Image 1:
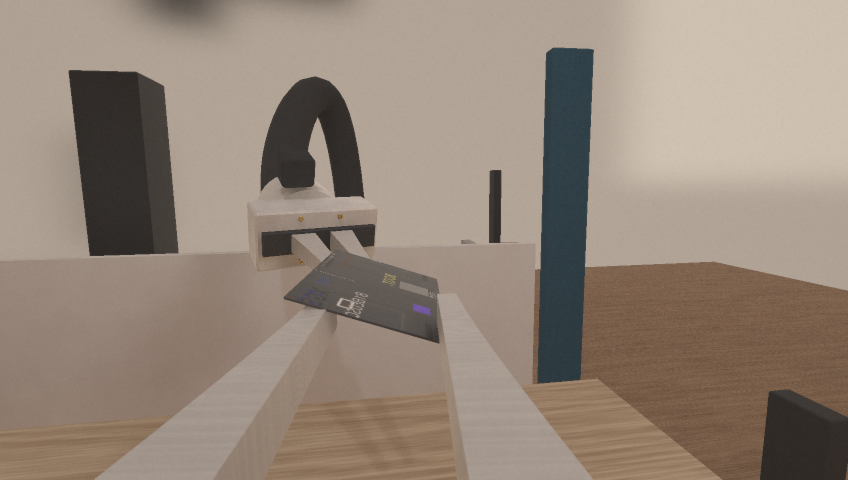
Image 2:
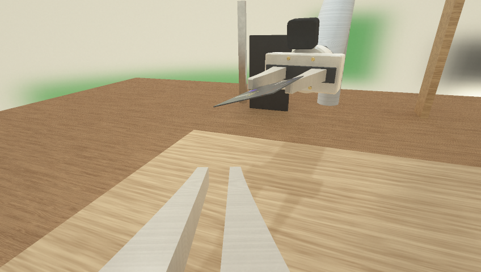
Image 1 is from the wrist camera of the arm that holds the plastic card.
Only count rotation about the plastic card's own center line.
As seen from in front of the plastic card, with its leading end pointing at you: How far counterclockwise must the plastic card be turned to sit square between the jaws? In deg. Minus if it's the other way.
-18

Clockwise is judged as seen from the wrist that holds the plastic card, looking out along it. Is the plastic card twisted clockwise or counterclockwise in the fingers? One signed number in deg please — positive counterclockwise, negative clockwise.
-18

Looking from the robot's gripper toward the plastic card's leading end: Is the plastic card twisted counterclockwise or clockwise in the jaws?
clockwise
